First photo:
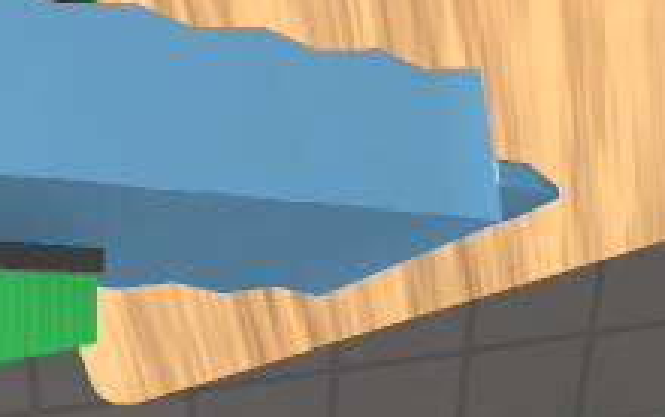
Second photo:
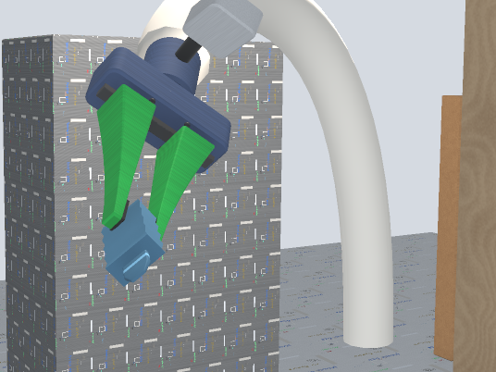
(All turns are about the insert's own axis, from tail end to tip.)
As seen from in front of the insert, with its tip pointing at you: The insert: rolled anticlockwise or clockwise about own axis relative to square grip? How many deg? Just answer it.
Clockwise, 13.4°
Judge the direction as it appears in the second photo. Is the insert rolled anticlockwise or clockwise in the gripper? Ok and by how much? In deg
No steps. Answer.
Clockwise, 13.4°
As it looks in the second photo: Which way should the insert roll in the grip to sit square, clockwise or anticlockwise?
Anticlockwise
